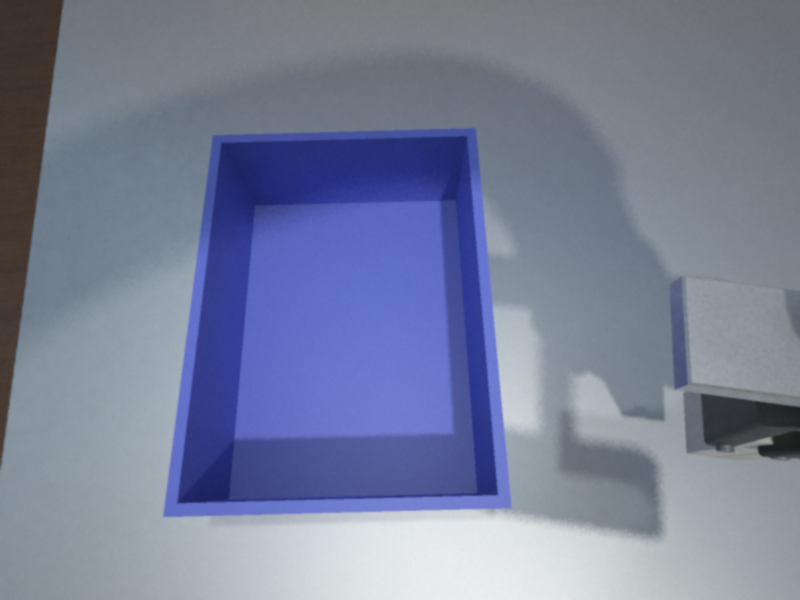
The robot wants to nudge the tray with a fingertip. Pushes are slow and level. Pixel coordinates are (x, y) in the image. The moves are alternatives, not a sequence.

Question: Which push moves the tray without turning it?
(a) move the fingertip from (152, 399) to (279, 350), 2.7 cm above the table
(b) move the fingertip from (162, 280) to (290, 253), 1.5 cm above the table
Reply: (a)

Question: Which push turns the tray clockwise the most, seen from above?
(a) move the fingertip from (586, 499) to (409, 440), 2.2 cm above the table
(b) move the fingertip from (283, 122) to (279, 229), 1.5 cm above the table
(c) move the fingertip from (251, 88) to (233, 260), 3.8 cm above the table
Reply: (a)

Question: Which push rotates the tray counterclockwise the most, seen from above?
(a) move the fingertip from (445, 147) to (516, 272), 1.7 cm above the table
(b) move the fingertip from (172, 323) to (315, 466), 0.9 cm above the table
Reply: (b)
